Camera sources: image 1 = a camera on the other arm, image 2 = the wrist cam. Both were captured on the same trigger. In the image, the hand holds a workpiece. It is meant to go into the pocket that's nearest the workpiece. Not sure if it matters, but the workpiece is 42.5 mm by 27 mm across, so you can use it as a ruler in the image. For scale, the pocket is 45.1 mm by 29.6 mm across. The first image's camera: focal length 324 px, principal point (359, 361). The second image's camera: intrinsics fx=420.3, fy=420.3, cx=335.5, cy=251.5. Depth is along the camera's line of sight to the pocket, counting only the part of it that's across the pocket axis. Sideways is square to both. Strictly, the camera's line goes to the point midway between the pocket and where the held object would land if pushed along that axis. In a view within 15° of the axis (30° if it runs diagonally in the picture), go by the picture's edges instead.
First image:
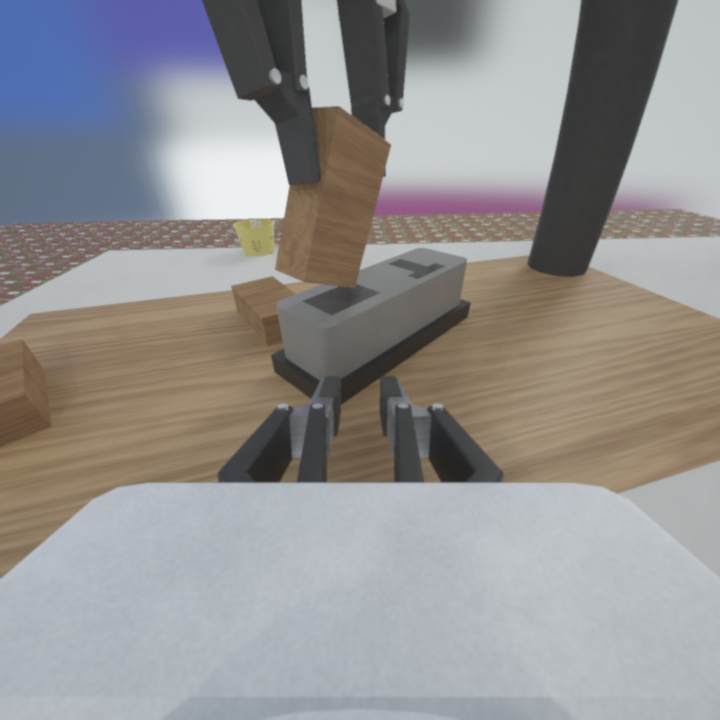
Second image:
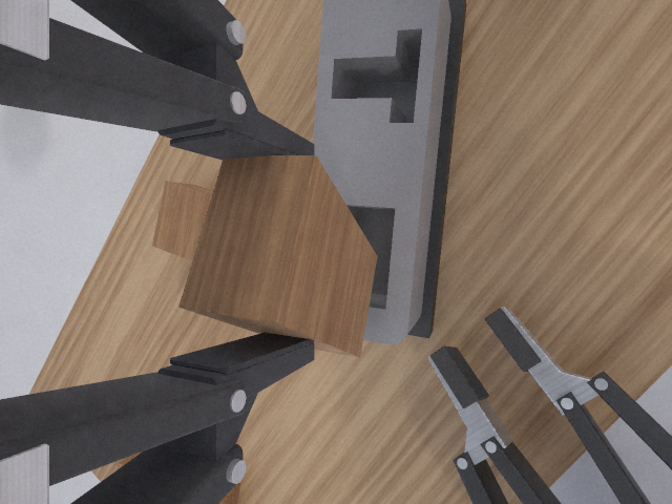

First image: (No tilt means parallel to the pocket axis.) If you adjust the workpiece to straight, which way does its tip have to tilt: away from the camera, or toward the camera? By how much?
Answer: Away from the camera, 14 degrees

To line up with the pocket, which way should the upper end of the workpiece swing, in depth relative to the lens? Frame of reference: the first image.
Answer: Toward the lens

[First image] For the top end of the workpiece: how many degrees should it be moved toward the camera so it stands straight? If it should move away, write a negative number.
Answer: +14°

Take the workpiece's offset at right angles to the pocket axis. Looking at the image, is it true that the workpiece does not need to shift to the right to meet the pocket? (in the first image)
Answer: No

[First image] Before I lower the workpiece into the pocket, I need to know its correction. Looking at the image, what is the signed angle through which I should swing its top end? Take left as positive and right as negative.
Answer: 17°

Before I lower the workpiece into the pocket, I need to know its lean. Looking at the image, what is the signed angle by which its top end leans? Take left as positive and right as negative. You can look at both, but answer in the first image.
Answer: -17°

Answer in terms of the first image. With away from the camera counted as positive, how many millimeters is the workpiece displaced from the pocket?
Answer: -10 mm

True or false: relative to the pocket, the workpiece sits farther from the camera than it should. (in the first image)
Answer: False
